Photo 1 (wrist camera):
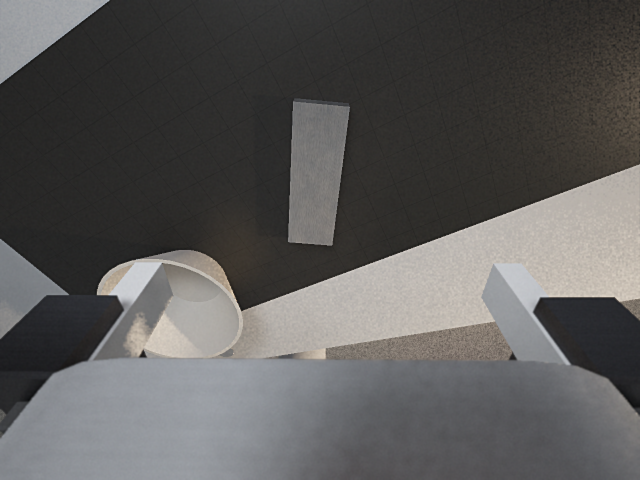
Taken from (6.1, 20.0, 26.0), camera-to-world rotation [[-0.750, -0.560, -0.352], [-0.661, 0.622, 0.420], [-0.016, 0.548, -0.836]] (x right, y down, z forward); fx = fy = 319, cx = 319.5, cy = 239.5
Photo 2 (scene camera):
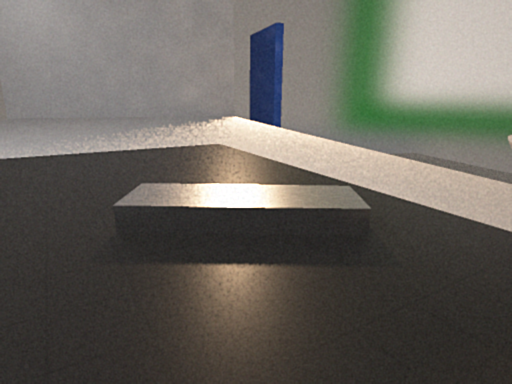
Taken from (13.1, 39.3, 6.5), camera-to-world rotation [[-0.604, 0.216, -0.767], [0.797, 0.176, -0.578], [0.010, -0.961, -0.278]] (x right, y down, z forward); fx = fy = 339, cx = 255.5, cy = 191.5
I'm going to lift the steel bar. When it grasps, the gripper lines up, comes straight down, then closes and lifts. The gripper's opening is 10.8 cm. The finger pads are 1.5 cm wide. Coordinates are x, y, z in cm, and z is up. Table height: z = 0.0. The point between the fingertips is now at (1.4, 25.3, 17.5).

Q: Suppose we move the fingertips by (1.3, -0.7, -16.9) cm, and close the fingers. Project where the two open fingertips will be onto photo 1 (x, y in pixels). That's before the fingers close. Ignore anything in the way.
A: (249, 120) and (391, 119)

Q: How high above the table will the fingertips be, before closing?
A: 0.6 cm

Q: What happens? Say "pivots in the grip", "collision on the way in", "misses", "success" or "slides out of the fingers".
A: pivots in the grip

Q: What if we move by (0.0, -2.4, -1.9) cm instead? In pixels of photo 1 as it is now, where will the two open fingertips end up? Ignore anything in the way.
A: (221, 205) and (520, 204)

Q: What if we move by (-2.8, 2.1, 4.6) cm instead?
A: (159, 472) and (544, 478)
